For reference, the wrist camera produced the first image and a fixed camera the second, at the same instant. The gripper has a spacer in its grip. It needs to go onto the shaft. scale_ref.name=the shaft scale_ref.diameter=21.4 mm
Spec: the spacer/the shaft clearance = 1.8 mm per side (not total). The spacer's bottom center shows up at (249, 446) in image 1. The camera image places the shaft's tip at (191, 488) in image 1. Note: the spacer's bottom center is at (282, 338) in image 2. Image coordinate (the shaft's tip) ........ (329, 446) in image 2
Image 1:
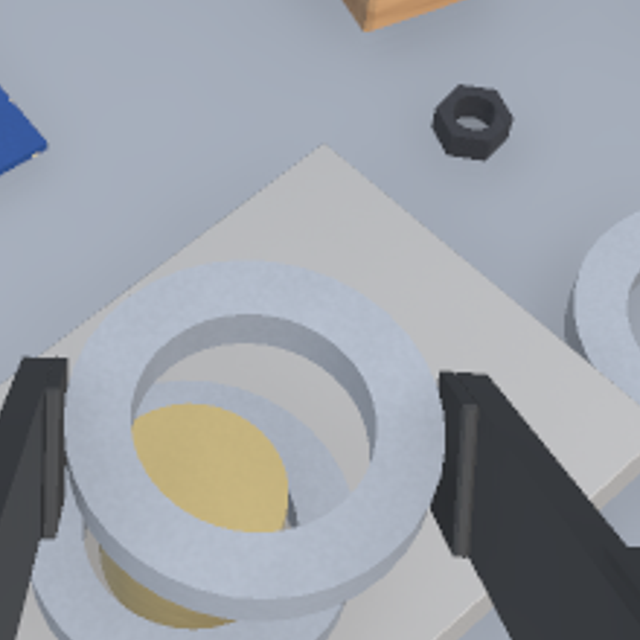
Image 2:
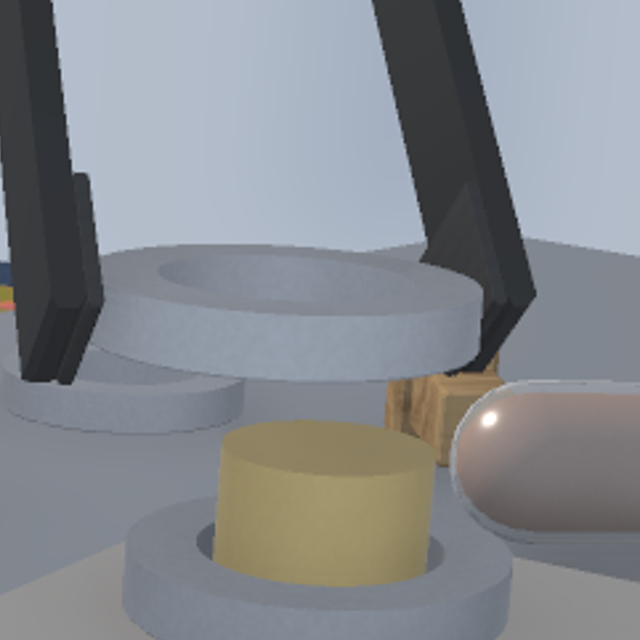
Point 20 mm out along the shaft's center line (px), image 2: (345, 250)

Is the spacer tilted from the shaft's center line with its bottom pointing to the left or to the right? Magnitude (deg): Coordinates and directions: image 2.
0.6° right
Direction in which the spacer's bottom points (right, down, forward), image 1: [0.04, 0.54, 0.84]
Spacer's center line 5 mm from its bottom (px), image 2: (285, 288)
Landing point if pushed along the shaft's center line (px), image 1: (244, 491)
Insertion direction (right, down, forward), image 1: [0.05, 0.55, 0.84]

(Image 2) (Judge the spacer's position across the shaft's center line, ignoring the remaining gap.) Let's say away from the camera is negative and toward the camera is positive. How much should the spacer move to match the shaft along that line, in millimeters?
-1.8 mm
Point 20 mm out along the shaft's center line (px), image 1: (196, 403)

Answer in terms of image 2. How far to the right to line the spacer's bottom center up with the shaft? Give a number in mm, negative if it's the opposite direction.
5.5
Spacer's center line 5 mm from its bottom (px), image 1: (252, 424)
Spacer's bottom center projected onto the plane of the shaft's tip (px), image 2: (273, 448)

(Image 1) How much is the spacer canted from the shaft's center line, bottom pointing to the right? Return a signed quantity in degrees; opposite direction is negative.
-0.5
